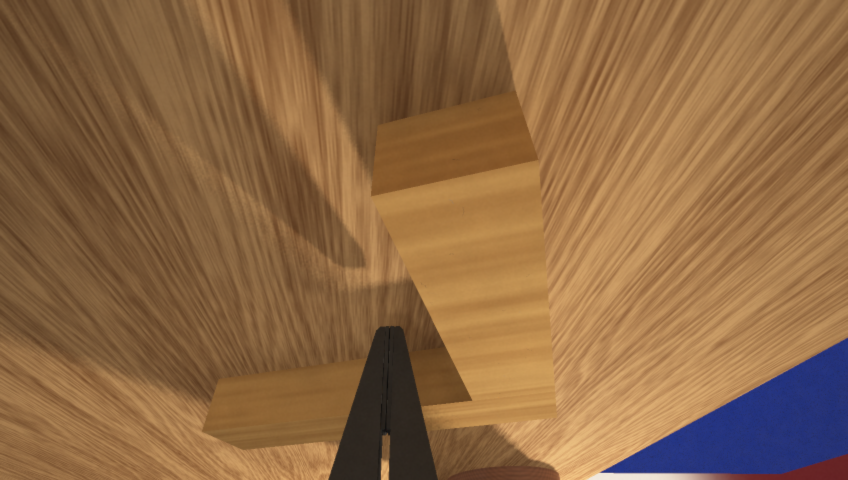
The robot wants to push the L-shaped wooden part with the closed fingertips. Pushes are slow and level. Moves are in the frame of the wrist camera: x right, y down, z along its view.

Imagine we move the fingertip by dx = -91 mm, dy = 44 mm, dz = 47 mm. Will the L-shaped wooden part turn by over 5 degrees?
No

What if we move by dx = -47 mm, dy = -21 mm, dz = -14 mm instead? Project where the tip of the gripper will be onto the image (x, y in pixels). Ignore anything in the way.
(210, 263)

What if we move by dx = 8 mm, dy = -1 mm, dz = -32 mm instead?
(416, 357)

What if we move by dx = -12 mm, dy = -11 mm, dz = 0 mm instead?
(351, 293)

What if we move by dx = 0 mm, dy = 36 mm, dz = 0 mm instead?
(390, 448)

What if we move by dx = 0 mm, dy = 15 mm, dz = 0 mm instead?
(389, 379)

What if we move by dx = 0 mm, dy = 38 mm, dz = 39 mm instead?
(398, 402)
